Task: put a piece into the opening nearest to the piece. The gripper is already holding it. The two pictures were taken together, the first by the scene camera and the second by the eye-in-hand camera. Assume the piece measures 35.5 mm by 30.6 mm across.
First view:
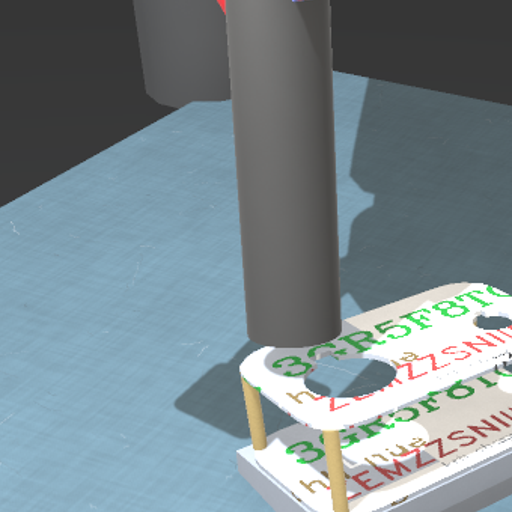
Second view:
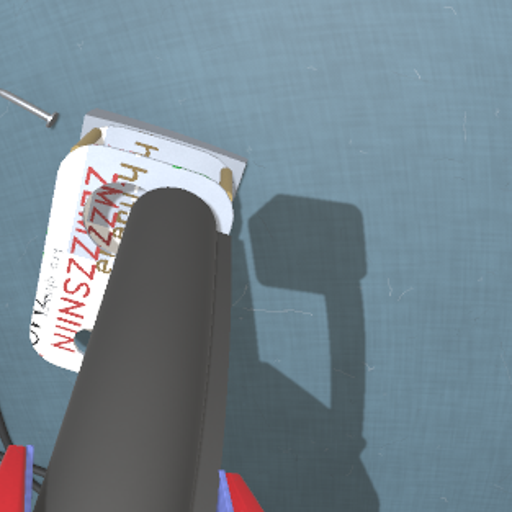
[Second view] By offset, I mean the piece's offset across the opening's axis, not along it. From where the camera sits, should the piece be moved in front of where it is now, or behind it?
behind
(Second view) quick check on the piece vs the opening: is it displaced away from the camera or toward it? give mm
toward the camera, 10 mm
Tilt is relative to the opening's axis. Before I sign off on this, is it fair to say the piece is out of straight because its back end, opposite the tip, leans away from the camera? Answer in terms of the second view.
Yes
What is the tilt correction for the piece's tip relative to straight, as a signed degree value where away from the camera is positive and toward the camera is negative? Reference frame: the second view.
+6°
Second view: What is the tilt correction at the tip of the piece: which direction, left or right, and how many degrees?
Right, 3°
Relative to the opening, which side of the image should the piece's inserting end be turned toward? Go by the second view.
Right
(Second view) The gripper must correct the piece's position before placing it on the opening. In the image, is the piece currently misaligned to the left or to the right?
To the right
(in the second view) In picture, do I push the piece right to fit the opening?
No
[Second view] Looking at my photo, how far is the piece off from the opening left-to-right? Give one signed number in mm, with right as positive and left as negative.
+17 mm
